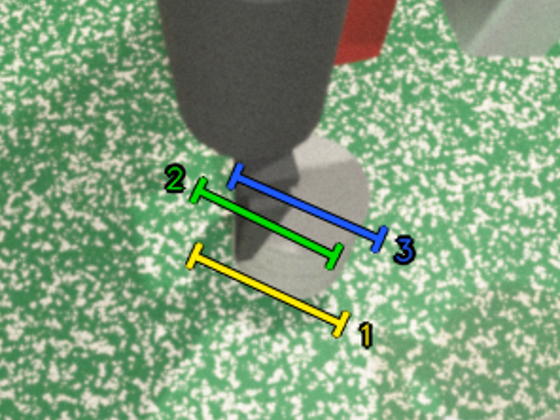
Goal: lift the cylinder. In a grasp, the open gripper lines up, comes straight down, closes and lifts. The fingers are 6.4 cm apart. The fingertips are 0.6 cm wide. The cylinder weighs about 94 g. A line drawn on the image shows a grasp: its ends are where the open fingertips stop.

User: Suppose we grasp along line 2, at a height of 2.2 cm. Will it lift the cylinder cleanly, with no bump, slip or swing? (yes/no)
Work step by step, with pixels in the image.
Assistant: Open fingertips: (198, 190) and (334, 256)
Way in: a finger hits the cylinder at (349, 236).
Answer: no
